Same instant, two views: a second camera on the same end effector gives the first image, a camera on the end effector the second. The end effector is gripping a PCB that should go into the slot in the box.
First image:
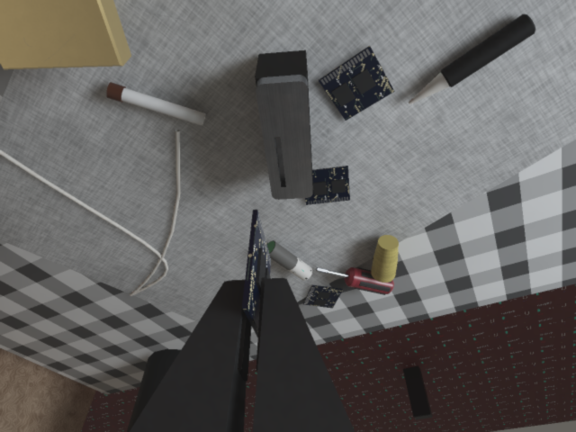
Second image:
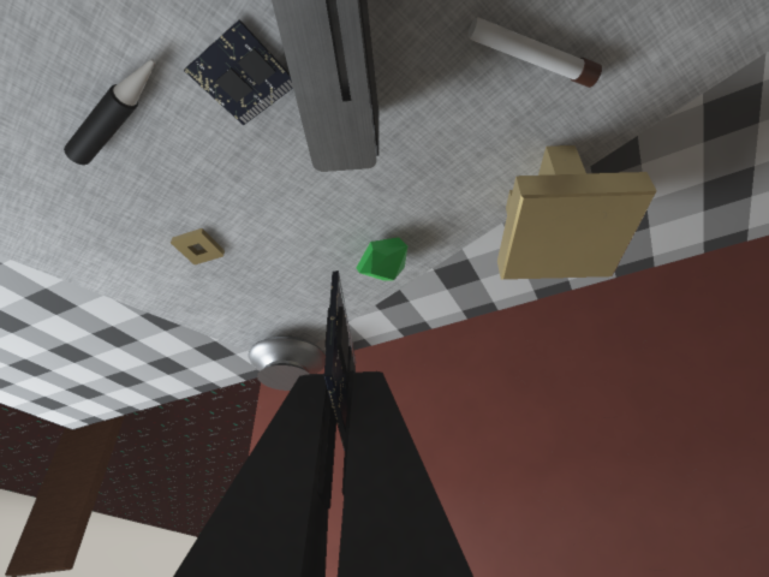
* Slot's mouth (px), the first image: (280, 163)
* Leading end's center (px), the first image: (262, 237)
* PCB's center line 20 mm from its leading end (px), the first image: (258, 289)
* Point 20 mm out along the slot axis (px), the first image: (279, 185)
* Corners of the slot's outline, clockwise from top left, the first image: (274, 137), (280, 136), (286, 187), (280, 187)
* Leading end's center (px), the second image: (345, 319)
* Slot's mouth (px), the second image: (339, 51)
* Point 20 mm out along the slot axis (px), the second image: (335, 84)
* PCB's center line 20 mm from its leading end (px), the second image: (342, 378)
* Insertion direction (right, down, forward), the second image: [-0.01, -0.79, 0.62]
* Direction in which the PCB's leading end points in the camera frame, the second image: [-0.04, -0.65, 0.76]
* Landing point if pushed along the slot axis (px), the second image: (355, 130)
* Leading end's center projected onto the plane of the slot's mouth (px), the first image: (272, 116)
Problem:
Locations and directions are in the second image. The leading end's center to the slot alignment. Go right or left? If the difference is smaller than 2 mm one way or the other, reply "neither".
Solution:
Left
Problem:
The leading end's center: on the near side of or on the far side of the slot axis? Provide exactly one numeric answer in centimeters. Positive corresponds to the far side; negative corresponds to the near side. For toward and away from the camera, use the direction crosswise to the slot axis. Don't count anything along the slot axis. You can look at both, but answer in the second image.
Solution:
2.9
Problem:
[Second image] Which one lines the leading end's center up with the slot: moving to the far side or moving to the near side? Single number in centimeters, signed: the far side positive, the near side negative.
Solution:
-2.9
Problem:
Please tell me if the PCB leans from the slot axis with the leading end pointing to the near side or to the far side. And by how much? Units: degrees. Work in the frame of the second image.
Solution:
Far side, 11°
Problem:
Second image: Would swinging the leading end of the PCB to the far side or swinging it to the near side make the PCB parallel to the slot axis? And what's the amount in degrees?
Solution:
Near side, 11°
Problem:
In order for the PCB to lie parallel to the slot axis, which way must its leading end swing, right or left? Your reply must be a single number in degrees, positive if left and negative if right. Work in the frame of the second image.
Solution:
0
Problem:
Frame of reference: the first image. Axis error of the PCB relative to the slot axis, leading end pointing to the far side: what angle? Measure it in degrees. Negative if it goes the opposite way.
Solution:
-11
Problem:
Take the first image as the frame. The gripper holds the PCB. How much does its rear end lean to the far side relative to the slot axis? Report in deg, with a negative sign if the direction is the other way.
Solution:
11
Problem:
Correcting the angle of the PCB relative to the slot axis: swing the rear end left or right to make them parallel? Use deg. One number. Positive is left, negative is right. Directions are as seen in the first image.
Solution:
-1
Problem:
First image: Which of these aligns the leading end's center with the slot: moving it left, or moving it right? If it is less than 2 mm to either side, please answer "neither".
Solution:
Right
